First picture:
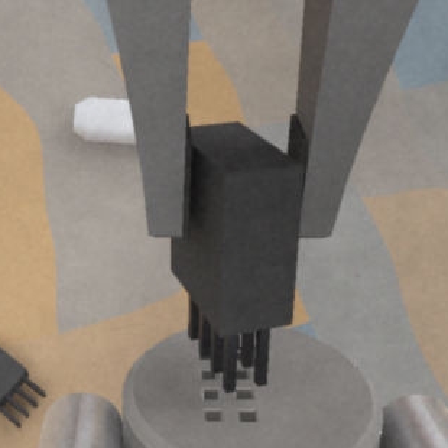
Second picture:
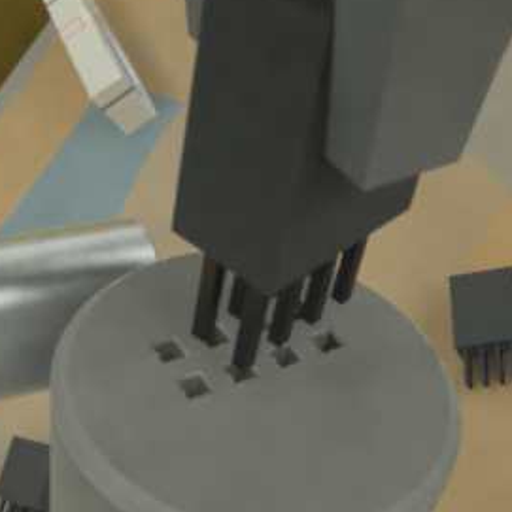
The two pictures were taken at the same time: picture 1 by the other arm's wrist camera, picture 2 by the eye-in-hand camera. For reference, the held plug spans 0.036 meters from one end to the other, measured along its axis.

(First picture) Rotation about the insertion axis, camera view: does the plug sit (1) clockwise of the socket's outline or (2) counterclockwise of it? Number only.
2
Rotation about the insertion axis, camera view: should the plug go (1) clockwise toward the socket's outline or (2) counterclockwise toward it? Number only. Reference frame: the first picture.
1
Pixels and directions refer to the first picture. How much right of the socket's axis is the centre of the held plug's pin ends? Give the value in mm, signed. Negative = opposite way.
-0.4
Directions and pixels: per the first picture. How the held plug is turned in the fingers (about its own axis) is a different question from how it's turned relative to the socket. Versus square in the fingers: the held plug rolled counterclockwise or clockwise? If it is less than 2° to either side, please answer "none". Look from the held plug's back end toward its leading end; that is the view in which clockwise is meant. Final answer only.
counterclockwise
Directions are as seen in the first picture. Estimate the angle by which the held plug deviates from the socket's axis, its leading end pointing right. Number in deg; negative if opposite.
1.3
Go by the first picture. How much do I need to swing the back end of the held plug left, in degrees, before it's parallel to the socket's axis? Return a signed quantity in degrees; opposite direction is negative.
-1.3
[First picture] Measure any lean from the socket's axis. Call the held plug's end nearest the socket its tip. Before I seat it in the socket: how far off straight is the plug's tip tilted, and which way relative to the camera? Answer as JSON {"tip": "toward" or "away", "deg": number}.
{"tip": "toward", "deg": 2.0}
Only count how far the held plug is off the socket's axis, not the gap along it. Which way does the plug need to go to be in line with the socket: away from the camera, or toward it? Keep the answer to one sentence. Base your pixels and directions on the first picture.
It needs to go toward the camera.
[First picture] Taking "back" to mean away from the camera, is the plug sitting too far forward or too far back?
too far back
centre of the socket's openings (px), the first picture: (226, 383)
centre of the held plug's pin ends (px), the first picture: (225, 359)
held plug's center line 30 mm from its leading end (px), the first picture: (231, 182)
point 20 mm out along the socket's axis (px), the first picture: (233, 272)
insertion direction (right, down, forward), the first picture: [0.00, 0.90, 0.45]
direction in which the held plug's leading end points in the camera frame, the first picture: [0.01, 0.91, 0.41]
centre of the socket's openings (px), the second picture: (249, 344)
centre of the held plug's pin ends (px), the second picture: (274, 315)
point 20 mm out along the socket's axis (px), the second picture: (284, 175)
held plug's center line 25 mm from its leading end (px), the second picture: (328, 85)
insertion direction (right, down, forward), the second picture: [-0.08, 0.76, 0.64]
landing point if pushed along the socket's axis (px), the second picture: (269, 337)
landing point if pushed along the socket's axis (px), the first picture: (224, 374)
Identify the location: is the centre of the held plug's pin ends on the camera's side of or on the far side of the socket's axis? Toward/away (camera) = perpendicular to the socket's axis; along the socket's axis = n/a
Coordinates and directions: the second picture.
far side
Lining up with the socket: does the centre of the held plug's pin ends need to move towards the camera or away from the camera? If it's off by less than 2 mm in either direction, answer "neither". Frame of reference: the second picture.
neither
